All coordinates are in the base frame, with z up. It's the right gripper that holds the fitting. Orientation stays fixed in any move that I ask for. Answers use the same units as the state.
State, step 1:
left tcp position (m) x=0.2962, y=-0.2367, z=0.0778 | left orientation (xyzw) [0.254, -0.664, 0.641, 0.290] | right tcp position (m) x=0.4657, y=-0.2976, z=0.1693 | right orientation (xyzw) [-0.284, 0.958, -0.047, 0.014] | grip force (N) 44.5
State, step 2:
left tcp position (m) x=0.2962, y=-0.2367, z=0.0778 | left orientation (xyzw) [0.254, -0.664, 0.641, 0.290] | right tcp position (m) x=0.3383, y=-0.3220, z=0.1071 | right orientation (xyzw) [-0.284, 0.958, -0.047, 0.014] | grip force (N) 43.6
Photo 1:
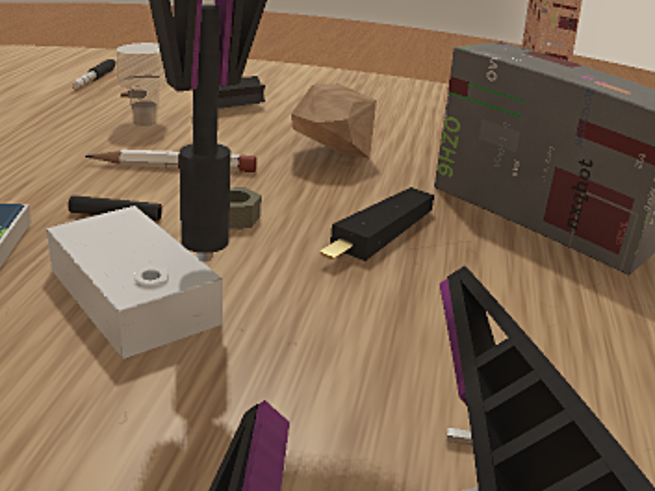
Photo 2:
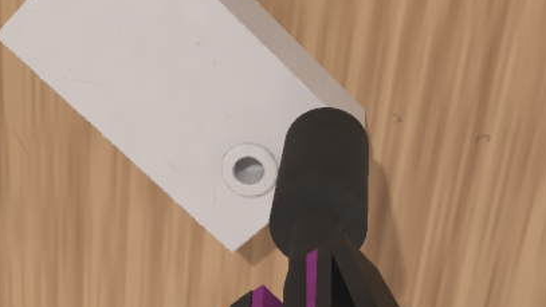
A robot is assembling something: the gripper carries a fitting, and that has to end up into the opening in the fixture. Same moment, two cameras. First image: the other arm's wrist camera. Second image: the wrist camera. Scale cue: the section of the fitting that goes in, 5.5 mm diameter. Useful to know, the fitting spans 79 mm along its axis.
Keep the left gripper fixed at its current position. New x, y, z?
x=0.2962, y=-0.2367, z=0.0778

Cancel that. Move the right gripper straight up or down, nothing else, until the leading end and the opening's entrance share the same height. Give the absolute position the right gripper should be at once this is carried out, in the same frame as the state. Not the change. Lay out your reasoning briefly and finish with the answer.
Now at x=0.3383, y=-0.3220, z=0.1071
Move by x=0.0000, y=0.0000, z=-0.0023
x: 0.3383 + 0.0000 = 0.3383
y: -0.3220 + 0.0000 = -0.3220
z: 0.1071 - 0.0023 = 0.1048
Answer: x=0.3383, y=-0.3220, z=0.1048
